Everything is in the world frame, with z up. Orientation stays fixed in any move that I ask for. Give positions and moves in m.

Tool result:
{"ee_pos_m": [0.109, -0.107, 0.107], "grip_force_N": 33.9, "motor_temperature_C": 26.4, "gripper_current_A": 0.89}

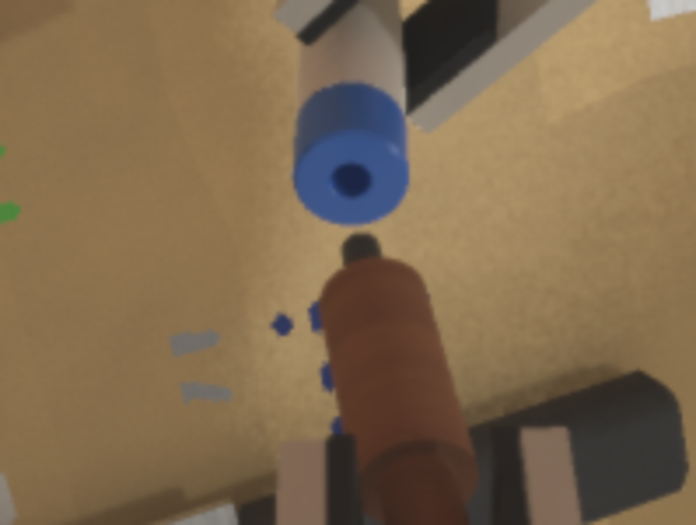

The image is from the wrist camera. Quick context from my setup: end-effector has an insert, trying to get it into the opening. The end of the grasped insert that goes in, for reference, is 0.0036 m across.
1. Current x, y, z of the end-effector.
[0.109, -0.107, 0.107]
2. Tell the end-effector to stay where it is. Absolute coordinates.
[0.109, -0.107, 0.107]
